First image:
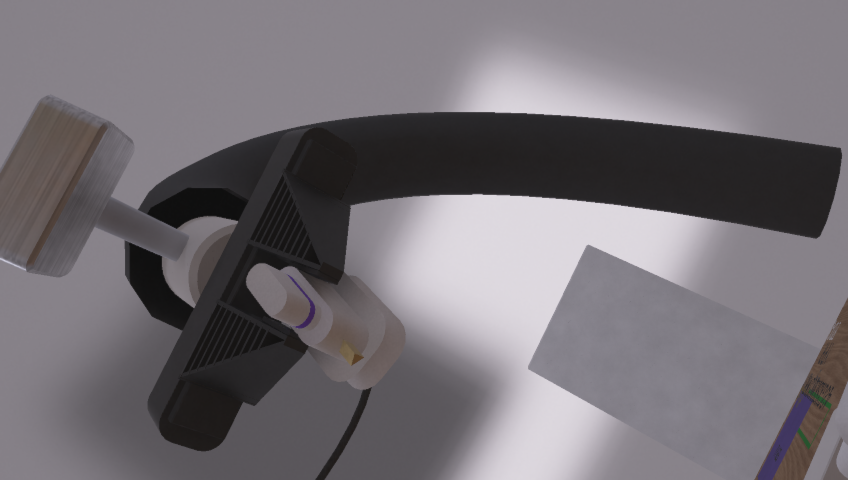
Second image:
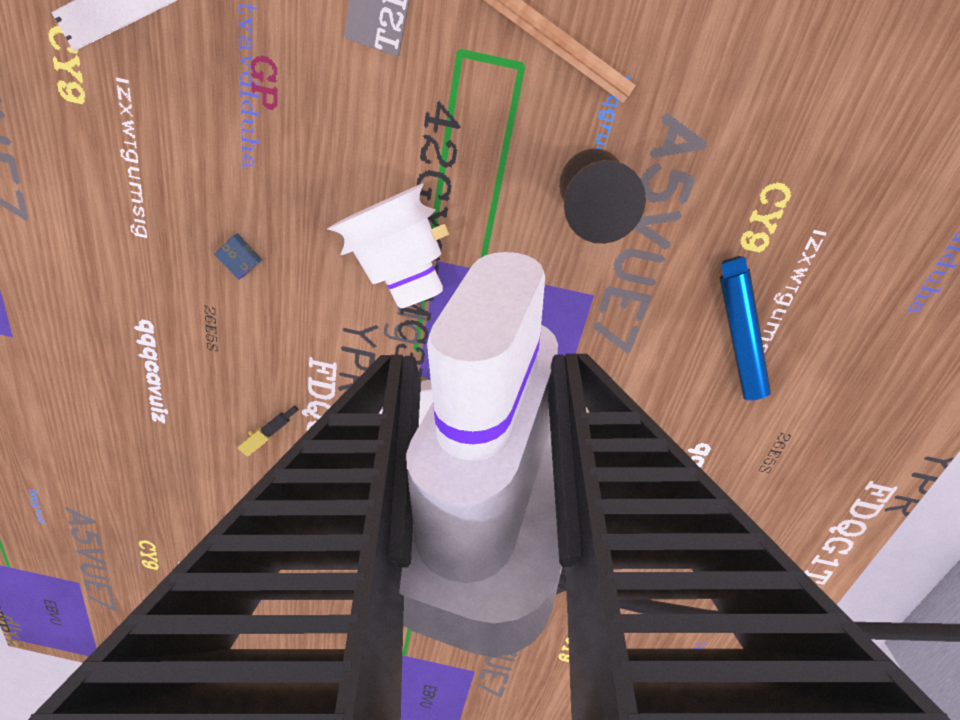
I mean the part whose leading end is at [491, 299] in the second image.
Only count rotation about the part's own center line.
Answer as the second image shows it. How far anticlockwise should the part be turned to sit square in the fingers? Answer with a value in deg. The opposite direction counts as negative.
19
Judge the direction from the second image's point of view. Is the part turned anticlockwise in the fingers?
no
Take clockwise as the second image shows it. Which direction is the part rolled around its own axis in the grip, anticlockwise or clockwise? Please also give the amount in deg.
clockwise, 19°
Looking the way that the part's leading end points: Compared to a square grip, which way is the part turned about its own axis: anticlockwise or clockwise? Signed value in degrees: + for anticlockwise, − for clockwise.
19
